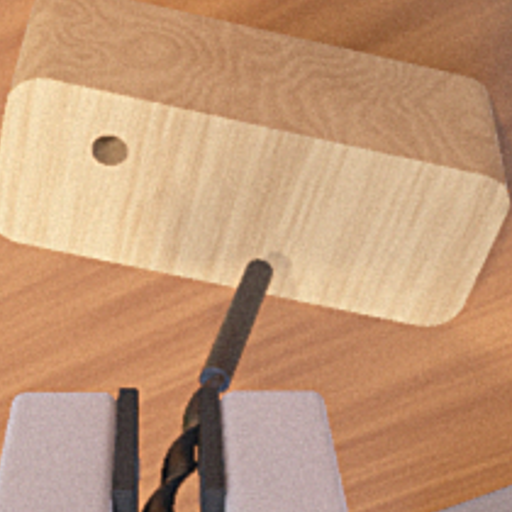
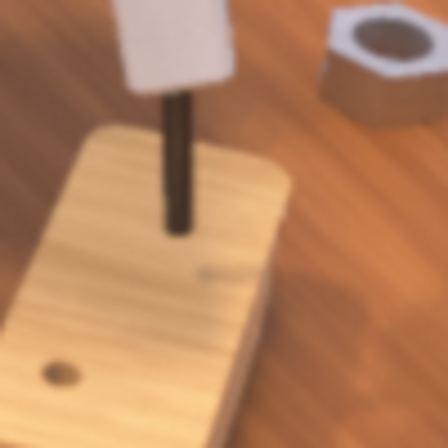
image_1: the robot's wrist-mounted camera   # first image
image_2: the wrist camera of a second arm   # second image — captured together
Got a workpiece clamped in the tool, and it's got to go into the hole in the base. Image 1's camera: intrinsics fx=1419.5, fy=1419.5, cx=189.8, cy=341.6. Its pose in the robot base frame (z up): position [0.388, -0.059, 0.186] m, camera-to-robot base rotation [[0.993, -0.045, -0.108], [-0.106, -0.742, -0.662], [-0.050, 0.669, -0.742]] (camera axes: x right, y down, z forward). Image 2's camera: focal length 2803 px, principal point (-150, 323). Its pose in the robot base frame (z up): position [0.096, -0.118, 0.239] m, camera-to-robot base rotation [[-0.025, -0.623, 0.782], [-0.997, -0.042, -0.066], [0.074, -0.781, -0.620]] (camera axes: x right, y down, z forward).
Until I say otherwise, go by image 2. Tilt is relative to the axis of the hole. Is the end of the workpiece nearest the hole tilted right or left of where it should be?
right

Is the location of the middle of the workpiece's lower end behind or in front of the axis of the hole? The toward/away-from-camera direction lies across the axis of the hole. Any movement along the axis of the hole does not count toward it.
Behind

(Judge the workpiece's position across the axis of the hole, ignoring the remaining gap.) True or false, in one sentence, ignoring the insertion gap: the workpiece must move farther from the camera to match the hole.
False, it must not move farther from the camera.

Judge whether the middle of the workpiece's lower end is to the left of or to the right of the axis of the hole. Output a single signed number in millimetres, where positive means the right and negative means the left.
11.2

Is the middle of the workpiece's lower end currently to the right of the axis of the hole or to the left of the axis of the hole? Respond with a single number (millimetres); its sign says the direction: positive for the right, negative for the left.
11.2

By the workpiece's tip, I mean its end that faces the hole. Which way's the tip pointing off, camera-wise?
Away from the camera.

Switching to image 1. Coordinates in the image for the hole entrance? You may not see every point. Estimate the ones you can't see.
(109, 150)

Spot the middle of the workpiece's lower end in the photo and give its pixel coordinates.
(259, 270)

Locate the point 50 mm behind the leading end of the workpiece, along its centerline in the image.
(168, 494)

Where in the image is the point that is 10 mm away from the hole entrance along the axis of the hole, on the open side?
(102, 194)

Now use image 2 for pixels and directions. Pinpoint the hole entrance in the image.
(61, 374)

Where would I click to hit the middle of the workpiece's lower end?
(178, 228)

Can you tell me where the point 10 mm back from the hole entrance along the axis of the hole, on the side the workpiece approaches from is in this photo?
(71, 309)

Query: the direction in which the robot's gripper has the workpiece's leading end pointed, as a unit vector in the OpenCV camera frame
[0.10, 0.66, 0.75]

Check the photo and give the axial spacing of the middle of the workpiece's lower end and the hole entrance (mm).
8.4 mm

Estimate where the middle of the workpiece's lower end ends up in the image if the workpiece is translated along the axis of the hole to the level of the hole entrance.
(169, 281)

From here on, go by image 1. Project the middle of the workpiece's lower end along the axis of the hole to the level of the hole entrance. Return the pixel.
(260, 232)

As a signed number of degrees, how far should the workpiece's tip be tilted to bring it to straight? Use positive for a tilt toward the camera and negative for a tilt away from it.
+8°

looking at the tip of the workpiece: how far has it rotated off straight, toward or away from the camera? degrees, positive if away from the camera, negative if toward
+8°
